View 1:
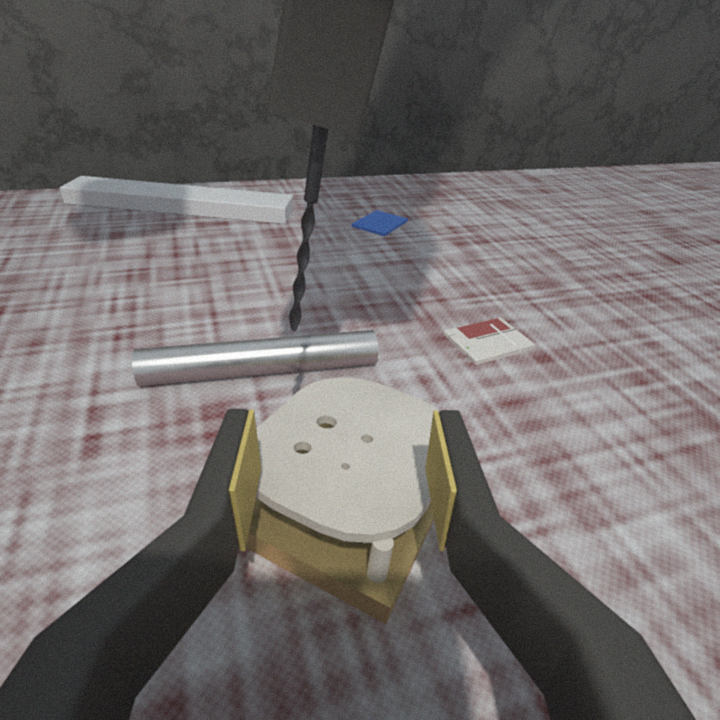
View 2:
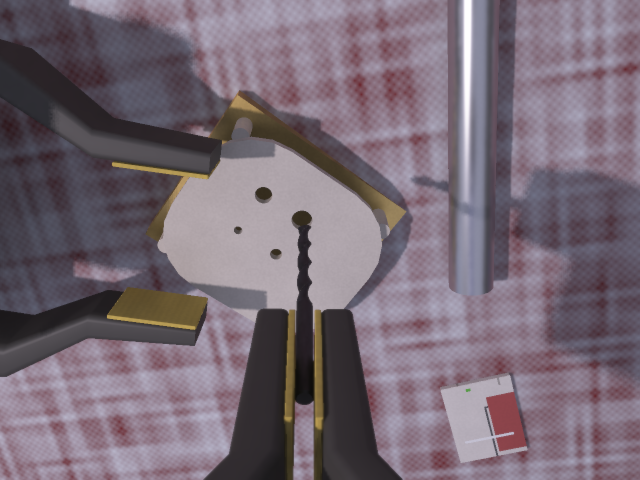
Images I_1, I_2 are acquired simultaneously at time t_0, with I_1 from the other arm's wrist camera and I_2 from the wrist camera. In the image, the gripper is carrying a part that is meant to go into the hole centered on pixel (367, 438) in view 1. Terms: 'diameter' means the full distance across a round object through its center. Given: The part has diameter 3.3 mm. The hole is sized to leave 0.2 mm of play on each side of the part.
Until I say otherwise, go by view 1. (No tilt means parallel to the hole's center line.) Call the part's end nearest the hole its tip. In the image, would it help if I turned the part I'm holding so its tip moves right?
Yes

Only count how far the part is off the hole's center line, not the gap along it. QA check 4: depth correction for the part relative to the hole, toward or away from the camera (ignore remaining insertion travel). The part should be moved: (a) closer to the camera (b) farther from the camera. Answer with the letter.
a

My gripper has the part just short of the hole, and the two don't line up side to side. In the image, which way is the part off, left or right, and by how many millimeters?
Left, 23.0 mm
